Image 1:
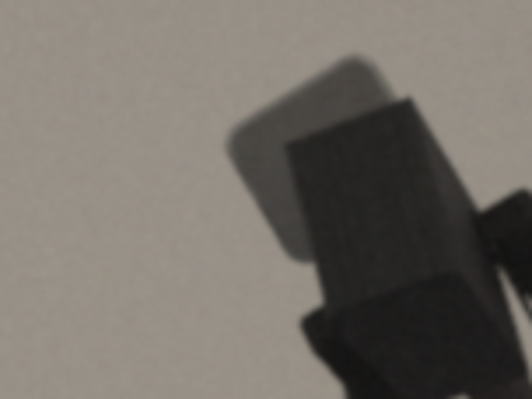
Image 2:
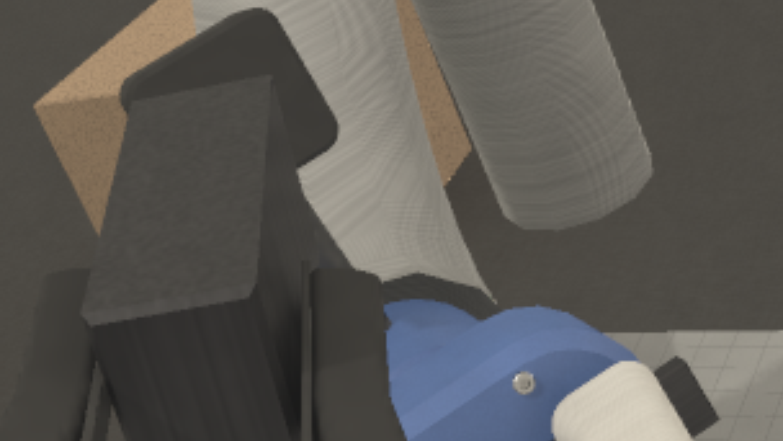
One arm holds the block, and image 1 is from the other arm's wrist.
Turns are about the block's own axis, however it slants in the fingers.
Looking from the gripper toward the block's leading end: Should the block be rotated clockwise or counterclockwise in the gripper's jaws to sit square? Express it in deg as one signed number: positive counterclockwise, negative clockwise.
-13
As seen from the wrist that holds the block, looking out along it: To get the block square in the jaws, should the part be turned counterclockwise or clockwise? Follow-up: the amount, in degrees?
clockwise, 13 degrees
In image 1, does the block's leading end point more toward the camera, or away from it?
toward
